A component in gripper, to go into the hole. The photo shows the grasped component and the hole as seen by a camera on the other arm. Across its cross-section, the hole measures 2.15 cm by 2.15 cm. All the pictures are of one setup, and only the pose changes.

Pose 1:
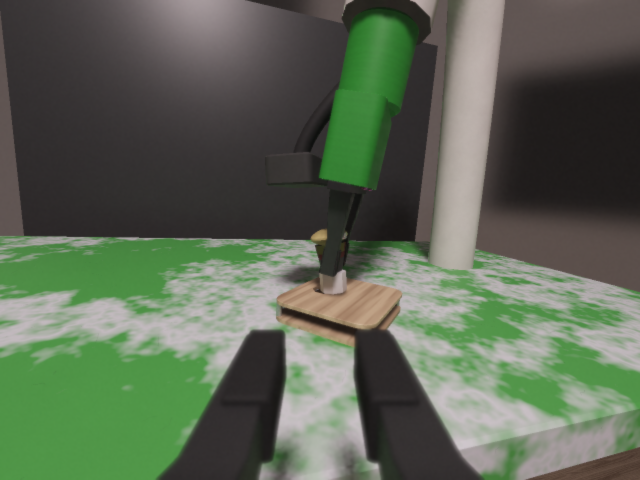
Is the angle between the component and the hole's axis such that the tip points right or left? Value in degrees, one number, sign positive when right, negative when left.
+8
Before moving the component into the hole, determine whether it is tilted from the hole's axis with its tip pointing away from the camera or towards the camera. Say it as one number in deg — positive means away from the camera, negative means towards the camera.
-4
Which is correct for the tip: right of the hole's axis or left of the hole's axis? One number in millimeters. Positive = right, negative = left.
+7.4
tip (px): [333, 290]
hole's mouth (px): [325, 289]
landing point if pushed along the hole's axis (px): [333, 292]
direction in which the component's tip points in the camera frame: [0.07, 0.99, 0.09]

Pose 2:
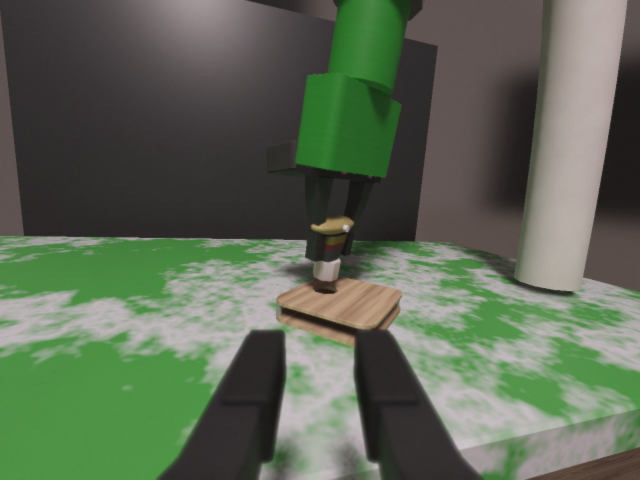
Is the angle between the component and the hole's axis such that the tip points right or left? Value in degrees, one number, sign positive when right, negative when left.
-5
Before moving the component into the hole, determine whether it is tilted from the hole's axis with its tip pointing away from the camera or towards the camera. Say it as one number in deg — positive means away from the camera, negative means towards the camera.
+8
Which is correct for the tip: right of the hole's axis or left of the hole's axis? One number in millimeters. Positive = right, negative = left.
-1.3
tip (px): [324, 276]
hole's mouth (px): [325, 289]
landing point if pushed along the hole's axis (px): [324, 289]
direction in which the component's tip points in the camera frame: [-0.15, 0.94, 0.30]

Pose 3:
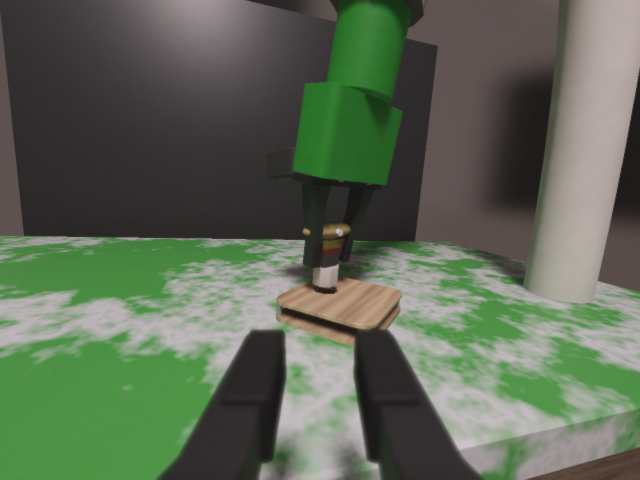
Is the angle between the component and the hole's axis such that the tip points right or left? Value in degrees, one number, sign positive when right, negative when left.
0
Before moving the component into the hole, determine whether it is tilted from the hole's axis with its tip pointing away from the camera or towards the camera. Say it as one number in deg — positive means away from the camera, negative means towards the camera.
+2
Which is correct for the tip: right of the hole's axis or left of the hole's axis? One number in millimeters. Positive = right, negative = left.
-1.0
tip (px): [324, 283]
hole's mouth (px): [325, 289]
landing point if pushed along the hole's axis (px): [324, 290]
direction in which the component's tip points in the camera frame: [-0.07, 0.98, 0.21]

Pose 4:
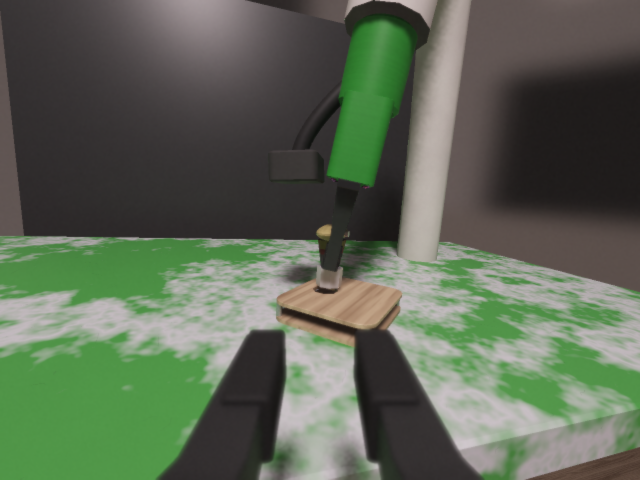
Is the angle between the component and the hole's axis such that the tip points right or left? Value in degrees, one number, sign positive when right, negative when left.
-1
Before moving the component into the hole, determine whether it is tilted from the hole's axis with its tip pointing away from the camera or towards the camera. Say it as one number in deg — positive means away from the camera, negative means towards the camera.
-2
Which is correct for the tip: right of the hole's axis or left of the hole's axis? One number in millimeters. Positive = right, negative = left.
+2.4
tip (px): [328, 285]
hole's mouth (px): [325, 289]
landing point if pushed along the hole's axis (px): [328, 289]
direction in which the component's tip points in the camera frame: [-0.08, 0.99, 0.13]

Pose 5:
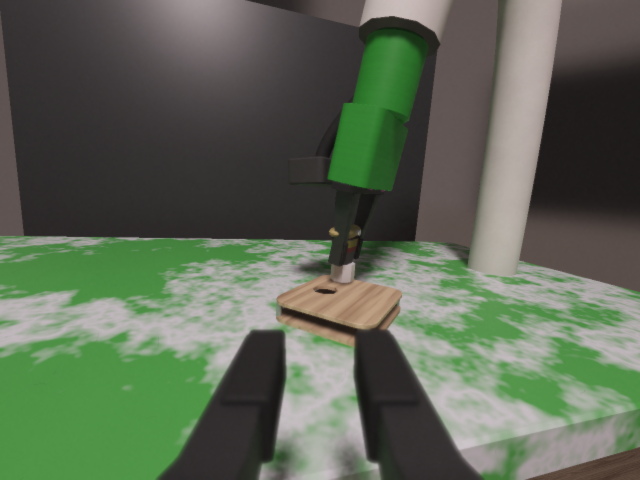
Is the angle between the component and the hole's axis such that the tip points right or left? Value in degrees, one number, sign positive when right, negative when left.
0
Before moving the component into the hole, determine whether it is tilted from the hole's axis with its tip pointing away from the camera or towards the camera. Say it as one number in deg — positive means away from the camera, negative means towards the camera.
0
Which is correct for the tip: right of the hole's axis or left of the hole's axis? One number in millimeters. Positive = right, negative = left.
+14.7
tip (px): [342, 279]
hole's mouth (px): [325, 289]
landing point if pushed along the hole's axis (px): [341, 282]
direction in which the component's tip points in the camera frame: [-0.06, 0.98, 0.16]
